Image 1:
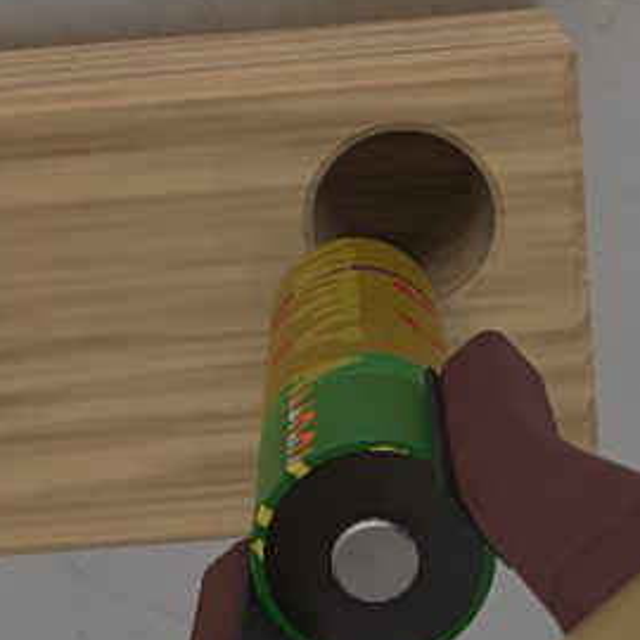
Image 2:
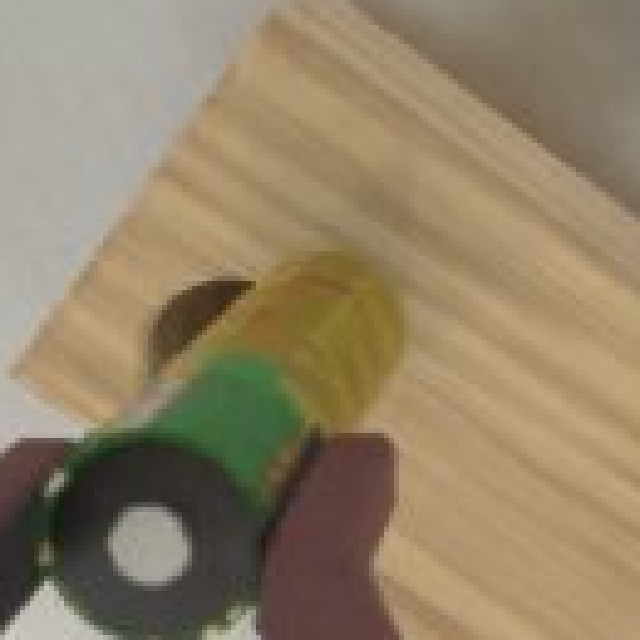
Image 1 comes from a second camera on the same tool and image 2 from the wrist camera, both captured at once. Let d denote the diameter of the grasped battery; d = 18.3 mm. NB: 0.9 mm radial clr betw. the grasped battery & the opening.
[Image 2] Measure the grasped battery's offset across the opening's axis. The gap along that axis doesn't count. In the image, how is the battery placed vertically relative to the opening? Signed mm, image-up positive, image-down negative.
+4 mm

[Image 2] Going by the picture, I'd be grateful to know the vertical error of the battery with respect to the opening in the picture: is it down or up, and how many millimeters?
Up, 4 mm

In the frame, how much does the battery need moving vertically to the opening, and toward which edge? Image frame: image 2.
4 mm, toward the bottom edge

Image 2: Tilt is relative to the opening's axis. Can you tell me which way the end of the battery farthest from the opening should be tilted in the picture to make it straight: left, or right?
Right

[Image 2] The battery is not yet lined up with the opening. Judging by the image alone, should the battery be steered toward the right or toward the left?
Toward the left

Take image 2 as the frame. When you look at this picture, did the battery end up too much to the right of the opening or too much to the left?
right
